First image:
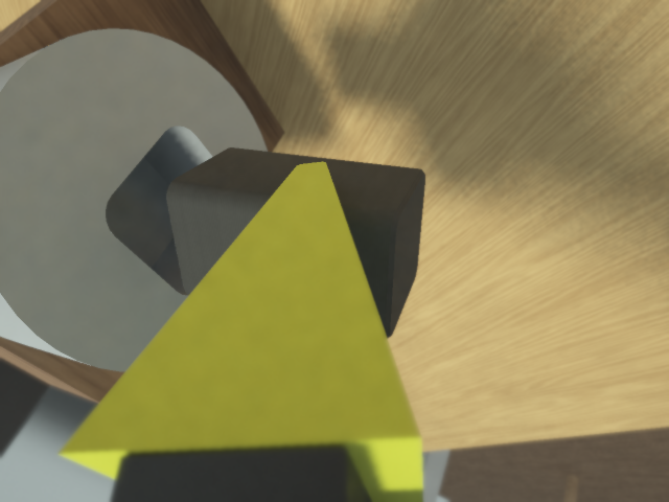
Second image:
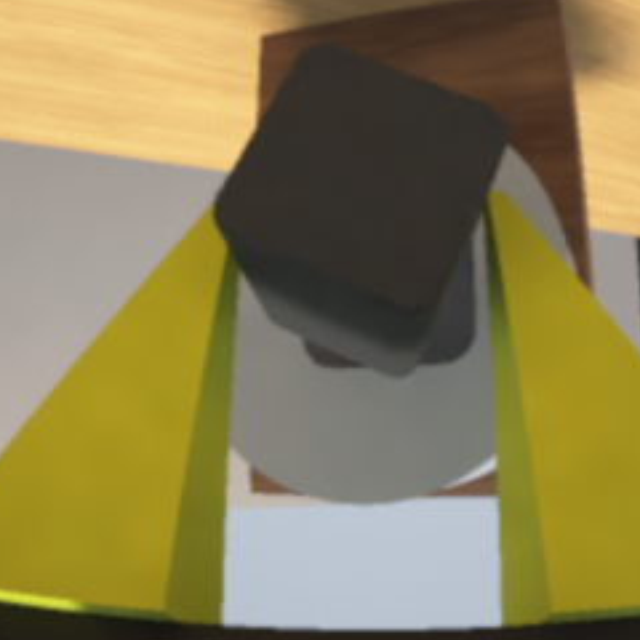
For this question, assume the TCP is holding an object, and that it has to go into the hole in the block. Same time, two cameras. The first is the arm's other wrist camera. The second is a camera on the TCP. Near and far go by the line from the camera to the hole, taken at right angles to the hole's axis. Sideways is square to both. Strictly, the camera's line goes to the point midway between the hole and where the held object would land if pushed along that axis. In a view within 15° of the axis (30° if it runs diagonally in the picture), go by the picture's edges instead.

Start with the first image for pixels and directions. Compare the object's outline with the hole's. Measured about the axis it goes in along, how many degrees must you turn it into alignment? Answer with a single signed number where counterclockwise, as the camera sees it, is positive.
+25 degrees
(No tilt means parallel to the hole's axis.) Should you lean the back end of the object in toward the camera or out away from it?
toward
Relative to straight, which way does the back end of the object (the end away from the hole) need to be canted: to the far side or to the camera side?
Camera side
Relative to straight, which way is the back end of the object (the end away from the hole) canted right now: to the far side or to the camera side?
Far side
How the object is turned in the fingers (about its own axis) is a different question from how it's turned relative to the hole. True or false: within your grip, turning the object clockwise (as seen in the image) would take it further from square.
True
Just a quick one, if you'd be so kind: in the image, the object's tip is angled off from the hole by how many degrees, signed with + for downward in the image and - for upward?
-9°
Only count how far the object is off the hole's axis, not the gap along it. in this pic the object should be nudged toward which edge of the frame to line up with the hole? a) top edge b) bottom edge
a
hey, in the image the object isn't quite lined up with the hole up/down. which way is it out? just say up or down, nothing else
down
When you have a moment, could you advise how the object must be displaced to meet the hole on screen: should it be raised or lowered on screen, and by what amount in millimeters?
Raised, 2.0 mm
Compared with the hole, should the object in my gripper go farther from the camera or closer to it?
It should go farther from the camera.
